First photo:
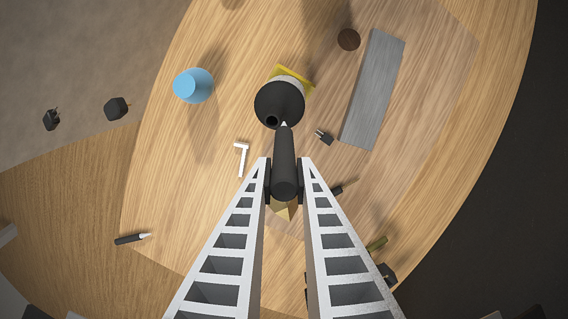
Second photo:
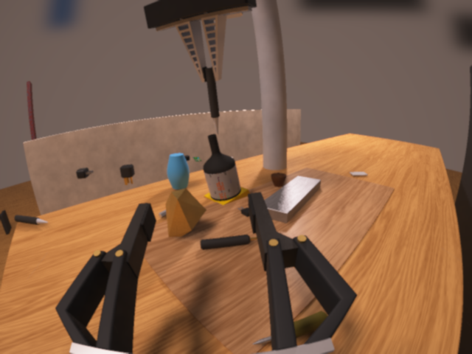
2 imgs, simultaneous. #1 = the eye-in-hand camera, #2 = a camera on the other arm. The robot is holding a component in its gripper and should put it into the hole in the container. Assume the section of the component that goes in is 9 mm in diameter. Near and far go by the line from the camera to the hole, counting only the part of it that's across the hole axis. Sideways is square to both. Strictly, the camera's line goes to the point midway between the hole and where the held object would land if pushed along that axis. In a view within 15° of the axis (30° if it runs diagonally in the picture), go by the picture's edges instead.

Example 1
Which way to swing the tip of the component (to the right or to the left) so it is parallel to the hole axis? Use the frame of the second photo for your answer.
Right
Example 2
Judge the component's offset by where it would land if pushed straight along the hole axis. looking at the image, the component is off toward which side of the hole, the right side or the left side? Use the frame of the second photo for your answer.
the right side
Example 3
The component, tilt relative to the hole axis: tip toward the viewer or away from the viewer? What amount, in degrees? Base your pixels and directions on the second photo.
Away, 2.1°
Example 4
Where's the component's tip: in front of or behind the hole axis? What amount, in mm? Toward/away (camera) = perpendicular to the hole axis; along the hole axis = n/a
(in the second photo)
In front, 4.8 mm
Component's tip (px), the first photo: (284, 122)
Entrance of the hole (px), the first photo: (271, 121)
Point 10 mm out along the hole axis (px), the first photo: (269, 125)
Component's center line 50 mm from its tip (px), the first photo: (284, 147)
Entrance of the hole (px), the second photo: (211, 135)
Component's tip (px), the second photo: (217, 134)
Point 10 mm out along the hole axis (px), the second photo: (210, 128)
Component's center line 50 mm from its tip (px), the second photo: (213, 100)
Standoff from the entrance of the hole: 0.2 mm
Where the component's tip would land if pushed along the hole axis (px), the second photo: (217, 134)
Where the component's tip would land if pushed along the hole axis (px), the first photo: (284, 122)
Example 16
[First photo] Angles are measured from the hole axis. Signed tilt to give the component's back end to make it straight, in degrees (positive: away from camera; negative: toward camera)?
+2.8°
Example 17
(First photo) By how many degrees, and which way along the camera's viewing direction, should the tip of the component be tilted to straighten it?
2.8° toward the camera
